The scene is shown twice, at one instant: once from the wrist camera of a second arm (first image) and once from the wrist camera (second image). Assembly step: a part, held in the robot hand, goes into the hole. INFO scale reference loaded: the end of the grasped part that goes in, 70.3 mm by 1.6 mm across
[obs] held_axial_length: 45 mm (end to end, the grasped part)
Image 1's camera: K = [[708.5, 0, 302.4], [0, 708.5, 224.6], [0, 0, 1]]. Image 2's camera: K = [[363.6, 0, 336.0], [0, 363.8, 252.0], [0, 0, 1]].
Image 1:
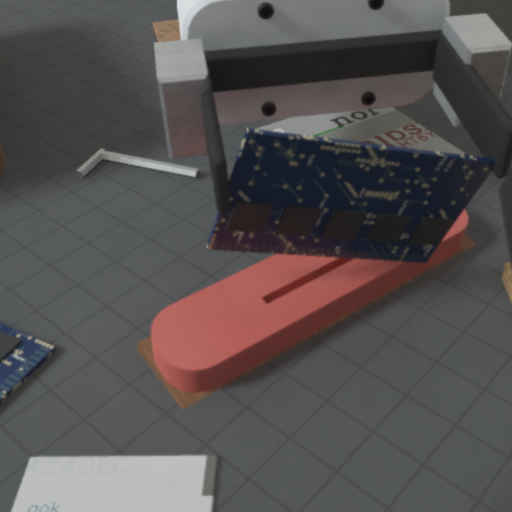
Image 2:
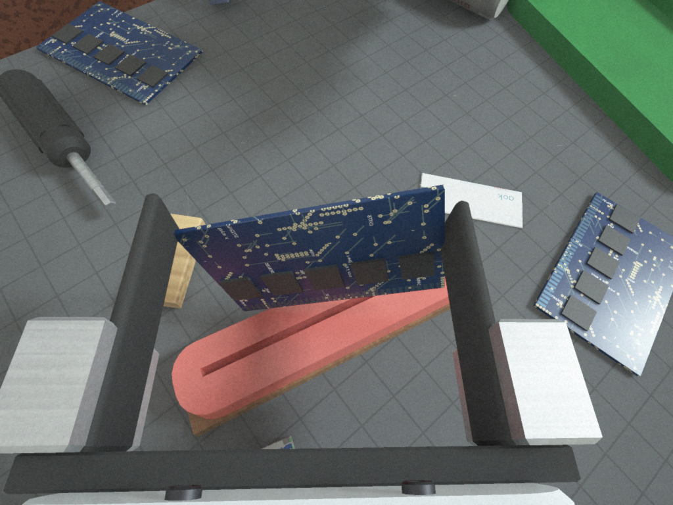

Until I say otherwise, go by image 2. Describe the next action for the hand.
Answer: Tilt the part's tail end 12.4° to the right and 7.4° toward the viewer, pivoting on its leading end. Turn it 25.5° anticlockwise, as seen from its tail end. Move the part 0.0144 m to the left and 0.0054 m toward the viewer. Then slide it straight in.
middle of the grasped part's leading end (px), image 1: (322, 255)
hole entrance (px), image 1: (357, 252)
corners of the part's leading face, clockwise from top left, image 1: (211, 245), (420, 259), (422, 263), (211, 250)
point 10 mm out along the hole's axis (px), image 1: (361, 230)
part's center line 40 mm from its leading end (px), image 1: (372, 160)
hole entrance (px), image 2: (300, 326)
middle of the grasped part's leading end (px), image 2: (339, 298)
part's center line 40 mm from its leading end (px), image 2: (304, 223)
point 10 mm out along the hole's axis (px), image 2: (298, 316)
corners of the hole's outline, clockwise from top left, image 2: (200, 368), (386, 282), (390, 289), (202, 376)
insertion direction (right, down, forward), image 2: [0.00, 0.51, 0.86]
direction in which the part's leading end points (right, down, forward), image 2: [0.23, 0.58, 0.78]
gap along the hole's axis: 0.0082 m
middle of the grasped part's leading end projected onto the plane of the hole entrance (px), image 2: (339, 307)
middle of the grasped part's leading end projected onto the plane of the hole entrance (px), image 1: (319, 273)
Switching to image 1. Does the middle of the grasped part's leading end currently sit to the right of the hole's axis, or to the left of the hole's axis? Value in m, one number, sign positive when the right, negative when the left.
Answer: -0.0106
